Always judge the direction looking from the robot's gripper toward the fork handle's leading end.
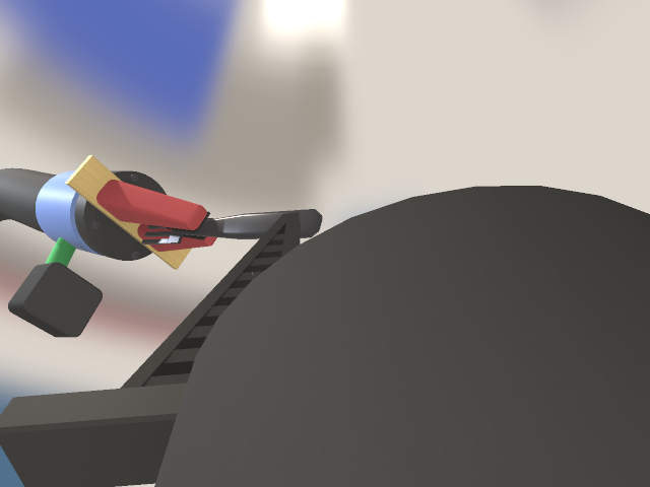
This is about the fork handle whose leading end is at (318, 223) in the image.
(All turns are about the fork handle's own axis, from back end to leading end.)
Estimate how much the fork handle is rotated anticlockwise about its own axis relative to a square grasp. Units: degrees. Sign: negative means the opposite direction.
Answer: -12
